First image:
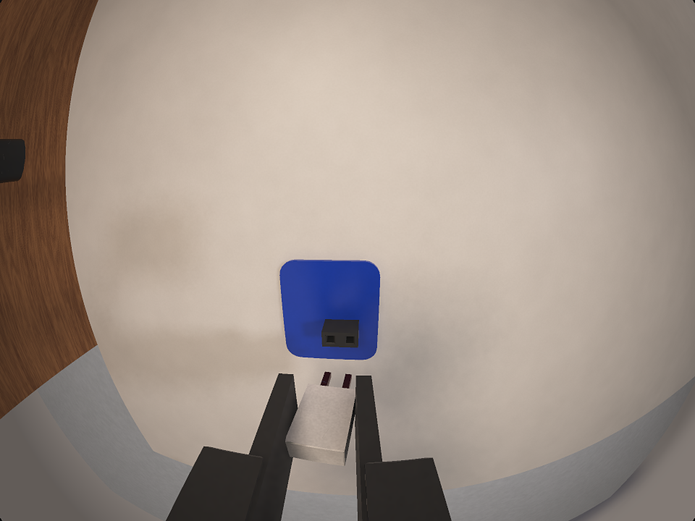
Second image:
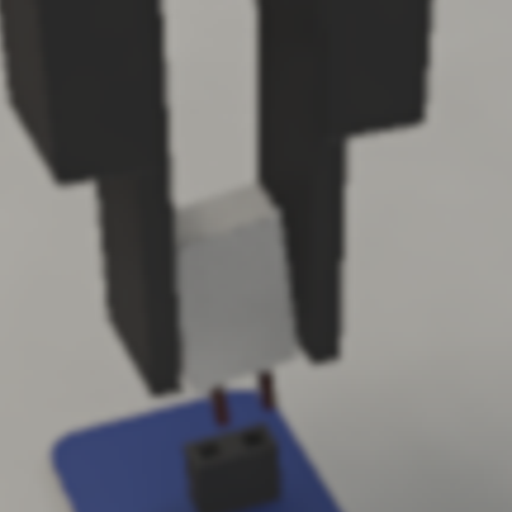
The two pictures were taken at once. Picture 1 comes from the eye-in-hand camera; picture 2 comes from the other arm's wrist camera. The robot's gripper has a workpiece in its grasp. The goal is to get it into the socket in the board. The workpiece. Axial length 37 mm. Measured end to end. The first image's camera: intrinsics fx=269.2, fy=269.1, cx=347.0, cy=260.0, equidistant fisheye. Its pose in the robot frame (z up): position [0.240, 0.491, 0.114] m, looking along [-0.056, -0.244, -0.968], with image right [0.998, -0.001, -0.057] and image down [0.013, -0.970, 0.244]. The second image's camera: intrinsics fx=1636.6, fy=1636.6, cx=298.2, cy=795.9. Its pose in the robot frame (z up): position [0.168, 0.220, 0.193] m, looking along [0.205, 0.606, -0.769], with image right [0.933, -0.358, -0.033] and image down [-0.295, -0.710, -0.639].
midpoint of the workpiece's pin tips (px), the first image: (338, 375)
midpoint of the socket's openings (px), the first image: (339, 340)
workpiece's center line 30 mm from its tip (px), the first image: (320, 437)
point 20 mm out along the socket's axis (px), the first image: (335, 369)
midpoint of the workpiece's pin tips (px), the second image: (245, 413)
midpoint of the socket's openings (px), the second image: (230, 444)
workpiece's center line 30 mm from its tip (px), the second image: (219, 256)
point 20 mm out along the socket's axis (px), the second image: (222, 343)
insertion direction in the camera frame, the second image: [0.03, 0.64, 0.77]
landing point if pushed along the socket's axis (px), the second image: (250, 474)
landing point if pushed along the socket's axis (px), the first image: (340, 357)
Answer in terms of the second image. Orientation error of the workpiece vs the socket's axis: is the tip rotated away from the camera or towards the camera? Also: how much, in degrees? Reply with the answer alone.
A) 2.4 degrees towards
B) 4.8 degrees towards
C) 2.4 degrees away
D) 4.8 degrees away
D
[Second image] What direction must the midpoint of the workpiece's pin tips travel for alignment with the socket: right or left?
left
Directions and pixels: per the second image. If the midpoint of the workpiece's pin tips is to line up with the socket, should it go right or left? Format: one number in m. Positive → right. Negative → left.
-0.003
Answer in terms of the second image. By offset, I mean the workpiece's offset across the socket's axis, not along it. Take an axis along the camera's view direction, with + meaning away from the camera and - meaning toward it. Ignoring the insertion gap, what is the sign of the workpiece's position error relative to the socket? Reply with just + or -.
-
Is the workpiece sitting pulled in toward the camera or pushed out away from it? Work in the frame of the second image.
Pulled in toward the camera, 8 mm.
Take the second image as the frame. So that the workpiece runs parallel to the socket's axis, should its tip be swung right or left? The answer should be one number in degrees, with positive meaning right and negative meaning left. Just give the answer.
-4.4
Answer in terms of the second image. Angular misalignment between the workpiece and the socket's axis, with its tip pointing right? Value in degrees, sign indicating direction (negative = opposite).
4.4
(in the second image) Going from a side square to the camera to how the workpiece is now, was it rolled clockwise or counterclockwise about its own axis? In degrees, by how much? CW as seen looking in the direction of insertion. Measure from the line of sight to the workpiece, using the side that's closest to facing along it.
Hard to tell from this view: probably between 6.0 degrees clockwise and 23.0 degrees counterclockwise. I'd look again from closer, or from another side.
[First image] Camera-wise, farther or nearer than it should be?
Farther
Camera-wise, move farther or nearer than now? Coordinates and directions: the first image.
Nearer
